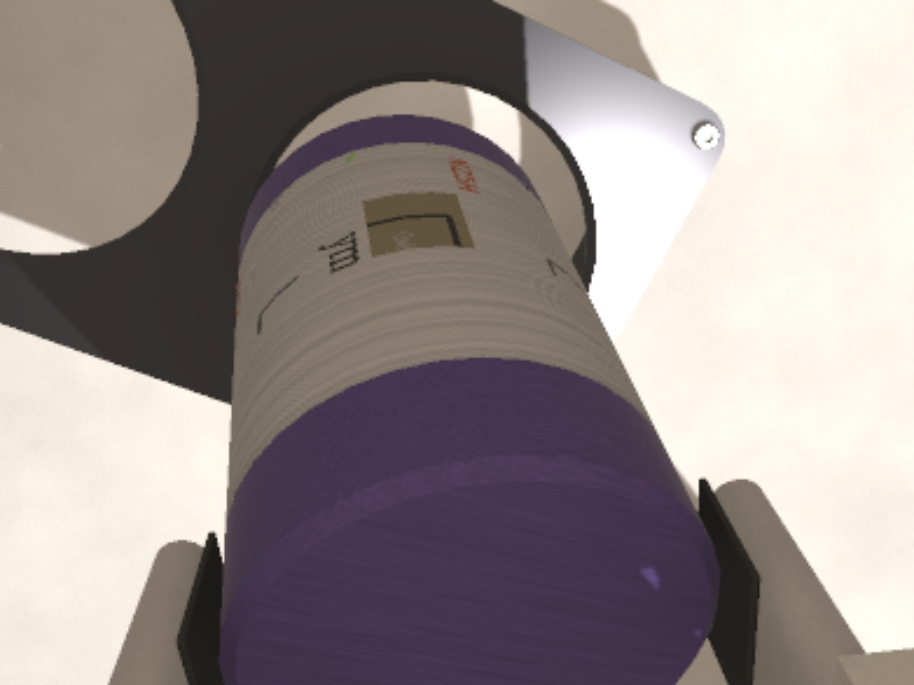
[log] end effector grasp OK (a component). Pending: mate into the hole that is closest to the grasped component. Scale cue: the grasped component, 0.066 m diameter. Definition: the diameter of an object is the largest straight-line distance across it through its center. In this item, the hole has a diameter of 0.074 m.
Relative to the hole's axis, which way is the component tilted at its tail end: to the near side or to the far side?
far side
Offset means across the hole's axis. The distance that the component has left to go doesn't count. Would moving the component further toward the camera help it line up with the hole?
No
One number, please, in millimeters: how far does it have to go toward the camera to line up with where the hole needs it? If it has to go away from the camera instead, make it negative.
-1.5 mm
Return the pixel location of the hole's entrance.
(423, 254)
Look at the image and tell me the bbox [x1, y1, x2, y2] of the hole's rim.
[255, 82, 587, 400]
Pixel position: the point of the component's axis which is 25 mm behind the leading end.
(410, 323)
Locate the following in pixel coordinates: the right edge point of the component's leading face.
(537, 246)
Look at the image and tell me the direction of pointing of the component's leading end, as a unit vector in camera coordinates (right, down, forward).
[-0.16, -0.60, 0.78]
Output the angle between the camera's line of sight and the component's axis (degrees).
31
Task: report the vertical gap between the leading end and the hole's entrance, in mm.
6.8
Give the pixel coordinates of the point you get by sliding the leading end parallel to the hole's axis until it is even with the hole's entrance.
(396, 248)
